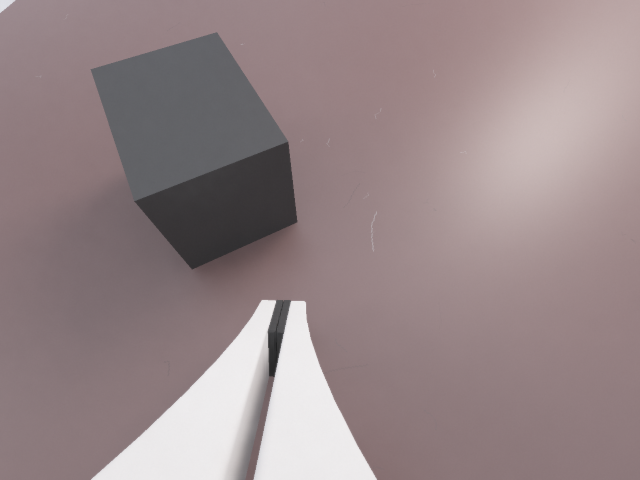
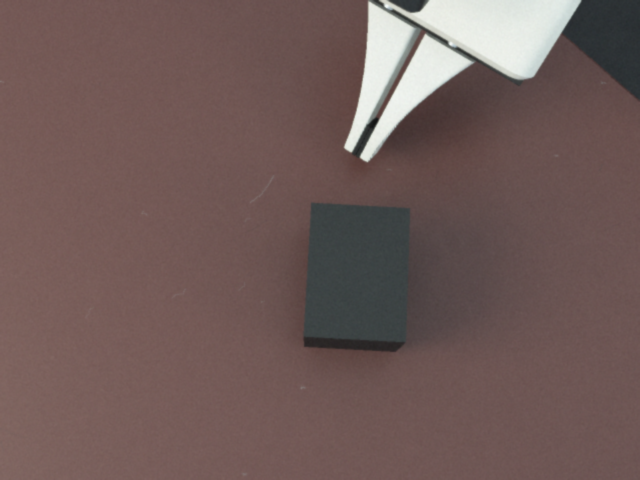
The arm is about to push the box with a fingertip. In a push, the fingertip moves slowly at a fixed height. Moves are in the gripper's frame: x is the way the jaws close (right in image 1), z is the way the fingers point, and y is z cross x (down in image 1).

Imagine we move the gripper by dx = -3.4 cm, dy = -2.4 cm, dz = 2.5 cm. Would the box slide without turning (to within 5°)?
No.
